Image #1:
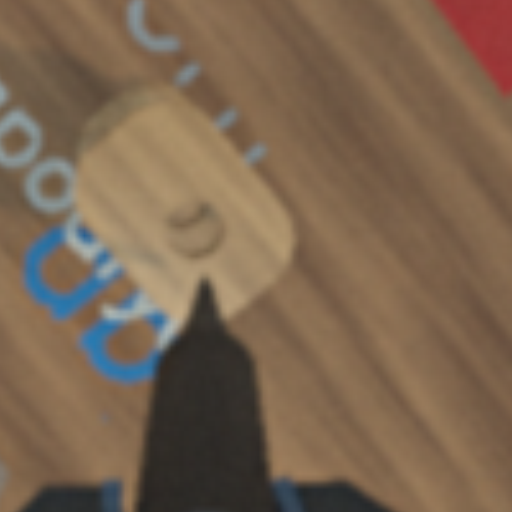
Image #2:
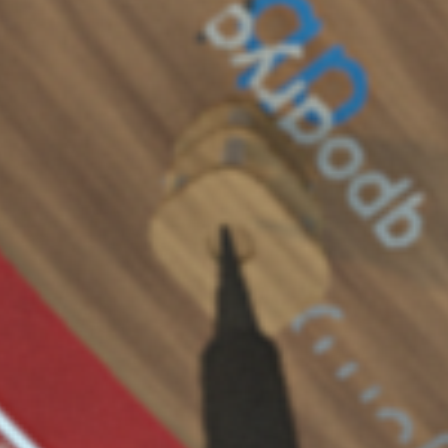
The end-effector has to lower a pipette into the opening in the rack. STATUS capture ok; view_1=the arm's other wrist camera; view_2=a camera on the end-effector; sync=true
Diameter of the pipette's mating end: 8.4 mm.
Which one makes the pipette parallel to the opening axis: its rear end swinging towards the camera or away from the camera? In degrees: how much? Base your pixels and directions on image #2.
0°
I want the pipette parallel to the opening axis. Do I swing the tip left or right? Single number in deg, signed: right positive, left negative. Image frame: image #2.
+5
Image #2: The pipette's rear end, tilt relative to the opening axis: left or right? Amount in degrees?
right, 5°
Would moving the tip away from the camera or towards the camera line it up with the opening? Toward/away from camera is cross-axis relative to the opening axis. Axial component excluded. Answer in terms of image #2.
away
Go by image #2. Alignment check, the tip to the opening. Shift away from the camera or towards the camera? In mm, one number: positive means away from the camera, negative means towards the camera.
+7
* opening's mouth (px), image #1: (194, 229)
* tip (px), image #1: (204, 281)
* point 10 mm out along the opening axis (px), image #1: (200, 241)
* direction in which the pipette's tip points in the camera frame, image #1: [0.09, -0.20, 0.98]
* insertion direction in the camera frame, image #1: [0.00, -0.21, 0.98]
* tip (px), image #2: (224, 227)
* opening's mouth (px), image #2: (231, 246)
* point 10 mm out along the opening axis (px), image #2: (229, 266)
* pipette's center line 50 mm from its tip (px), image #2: (240, 357)
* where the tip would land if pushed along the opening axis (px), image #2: (226, 213)
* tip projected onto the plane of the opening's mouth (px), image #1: (200, 271)
